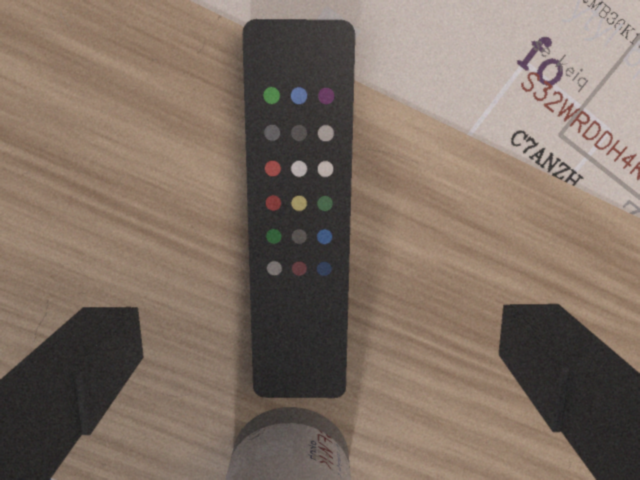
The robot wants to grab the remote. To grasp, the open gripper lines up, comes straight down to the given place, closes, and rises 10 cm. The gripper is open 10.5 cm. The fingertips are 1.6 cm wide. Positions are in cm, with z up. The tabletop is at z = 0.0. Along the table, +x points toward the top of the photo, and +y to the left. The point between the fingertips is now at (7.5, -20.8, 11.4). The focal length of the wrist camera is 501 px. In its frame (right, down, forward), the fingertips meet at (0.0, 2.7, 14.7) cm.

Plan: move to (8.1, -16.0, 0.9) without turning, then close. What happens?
A finger hits the remote on the way in.

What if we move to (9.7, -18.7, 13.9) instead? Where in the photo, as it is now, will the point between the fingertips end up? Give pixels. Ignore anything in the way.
(227, 291)

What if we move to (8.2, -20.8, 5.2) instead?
(320, 249)
